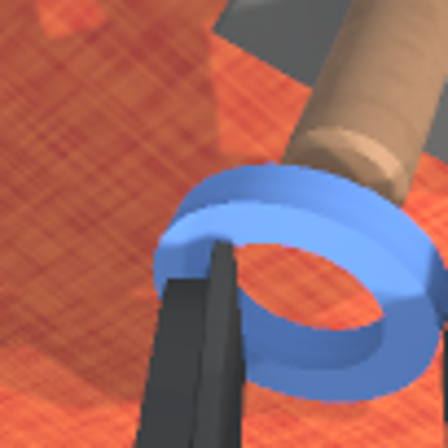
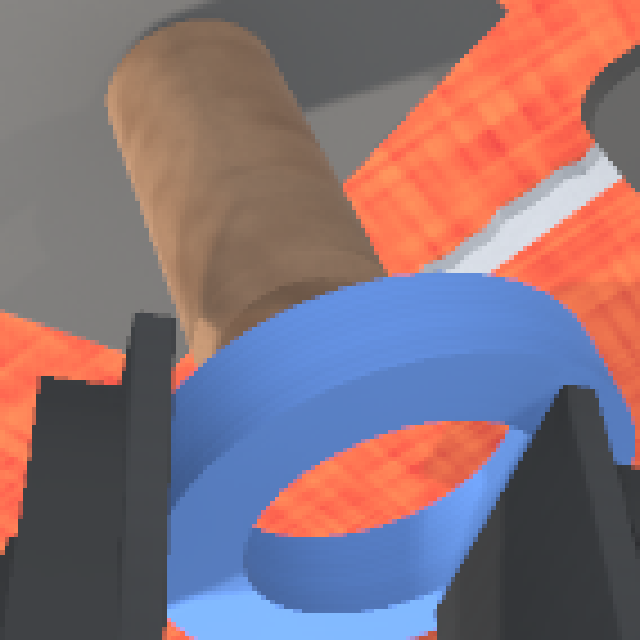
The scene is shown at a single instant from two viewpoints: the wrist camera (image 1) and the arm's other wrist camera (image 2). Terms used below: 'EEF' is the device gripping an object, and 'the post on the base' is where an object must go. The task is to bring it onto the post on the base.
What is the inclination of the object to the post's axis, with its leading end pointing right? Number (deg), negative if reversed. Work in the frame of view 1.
1
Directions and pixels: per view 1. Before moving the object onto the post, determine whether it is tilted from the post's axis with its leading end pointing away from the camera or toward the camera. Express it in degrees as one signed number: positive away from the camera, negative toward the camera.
2
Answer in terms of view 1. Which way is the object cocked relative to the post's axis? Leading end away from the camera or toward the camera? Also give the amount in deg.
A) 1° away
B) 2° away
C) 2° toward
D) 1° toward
B
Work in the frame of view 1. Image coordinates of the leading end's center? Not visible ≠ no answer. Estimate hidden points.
[309, 269]
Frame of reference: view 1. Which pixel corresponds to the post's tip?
[341, 185]
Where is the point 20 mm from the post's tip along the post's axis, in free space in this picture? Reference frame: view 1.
[284, 326]
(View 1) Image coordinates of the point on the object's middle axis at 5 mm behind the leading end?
[294, 304]
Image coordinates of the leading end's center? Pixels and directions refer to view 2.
[369, 445]
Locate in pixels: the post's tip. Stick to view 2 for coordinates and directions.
[302, 343]
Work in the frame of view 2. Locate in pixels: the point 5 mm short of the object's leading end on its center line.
[396, 513]
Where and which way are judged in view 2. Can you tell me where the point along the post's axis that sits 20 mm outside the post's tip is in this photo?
[406, 595]
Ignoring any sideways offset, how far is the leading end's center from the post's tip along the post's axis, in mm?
11 mm
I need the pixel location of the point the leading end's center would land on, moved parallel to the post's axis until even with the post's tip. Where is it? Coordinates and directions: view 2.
[315, 321]
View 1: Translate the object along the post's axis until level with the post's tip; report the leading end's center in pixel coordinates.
[337, 197]
